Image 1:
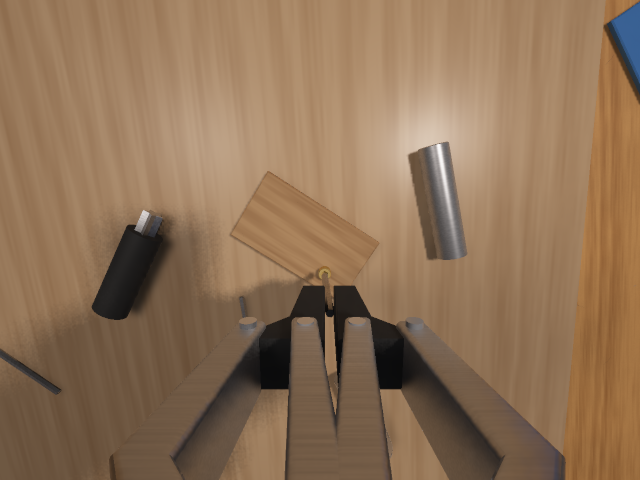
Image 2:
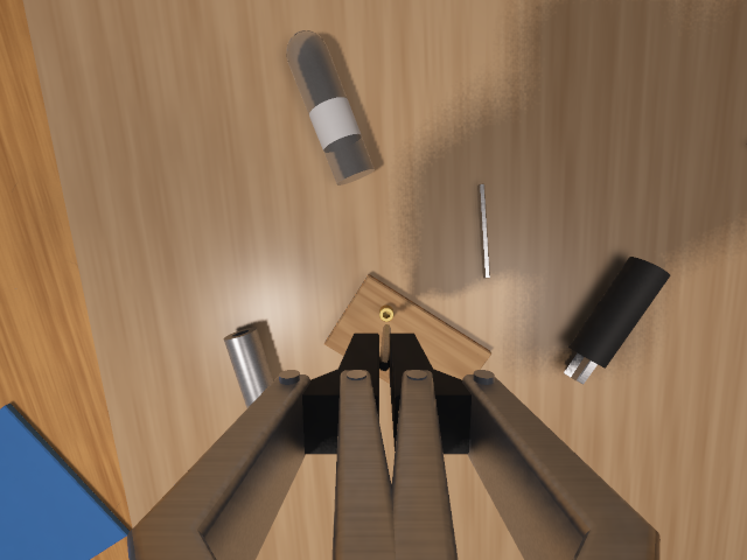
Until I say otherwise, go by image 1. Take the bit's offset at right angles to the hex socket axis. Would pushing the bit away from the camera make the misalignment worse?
No
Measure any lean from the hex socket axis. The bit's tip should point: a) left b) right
b
